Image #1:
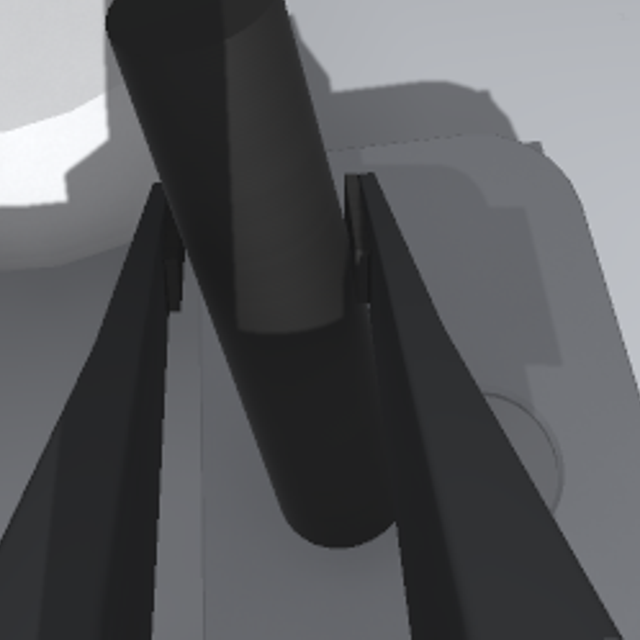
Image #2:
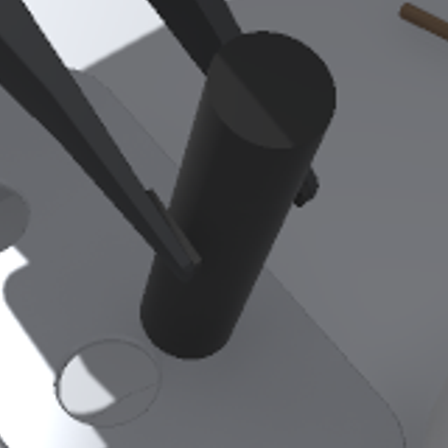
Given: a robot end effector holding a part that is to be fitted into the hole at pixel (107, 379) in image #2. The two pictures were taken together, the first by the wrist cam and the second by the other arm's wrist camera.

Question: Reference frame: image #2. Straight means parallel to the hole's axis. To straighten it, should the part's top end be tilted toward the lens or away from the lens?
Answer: Away from the lens, 12.1 degrees.
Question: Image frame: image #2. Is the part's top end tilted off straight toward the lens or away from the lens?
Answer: Toward the lens, 12.1 degrees.
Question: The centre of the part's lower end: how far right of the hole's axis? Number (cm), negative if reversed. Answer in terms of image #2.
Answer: 1.88
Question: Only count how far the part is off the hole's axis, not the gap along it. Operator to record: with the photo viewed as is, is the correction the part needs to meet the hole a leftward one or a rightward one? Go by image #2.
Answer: Leftward
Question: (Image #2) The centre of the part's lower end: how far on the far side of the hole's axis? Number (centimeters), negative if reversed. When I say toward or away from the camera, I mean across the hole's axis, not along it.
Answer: 0.94
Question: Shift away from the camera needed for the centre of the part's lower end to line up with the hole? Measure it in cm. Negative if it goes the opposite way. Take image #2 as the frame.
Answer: -0.94
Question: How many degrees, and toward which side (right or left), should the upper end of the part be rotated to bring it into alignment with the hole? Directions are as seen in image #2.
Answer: 11.6° to the left
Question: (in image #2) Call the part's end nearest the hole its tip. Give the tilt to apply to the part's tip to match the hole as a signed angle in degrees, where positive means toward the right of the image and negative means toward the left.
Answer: +11.6°
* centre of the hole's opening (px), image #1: [486, 461]
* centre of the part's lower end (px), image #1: [343, 479]
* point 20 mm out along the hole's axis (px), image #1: [489, 406]
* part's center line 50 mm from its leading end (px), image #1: [264, 228]
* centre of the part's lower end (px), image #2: [187, 315]
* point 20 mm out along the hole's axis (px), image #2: [92, 326]
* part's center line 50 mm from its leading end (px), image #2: [230, 200]
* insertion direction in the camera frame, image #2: [0.01, 0.42, 0.91]
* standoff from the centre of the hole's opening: 0.30 cm
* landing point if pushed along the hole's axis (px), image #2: [188, 323]
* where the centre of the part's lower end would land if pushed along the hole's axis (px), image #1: [345, 486]
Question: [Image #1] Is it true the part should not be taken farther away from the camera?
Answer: No
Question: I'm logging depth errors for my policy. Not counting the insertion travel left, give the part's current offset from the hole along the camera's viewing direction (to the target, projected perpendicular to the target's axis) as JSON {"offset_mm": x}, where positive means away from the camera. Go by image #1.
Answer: {"offset_mm": -3.0}
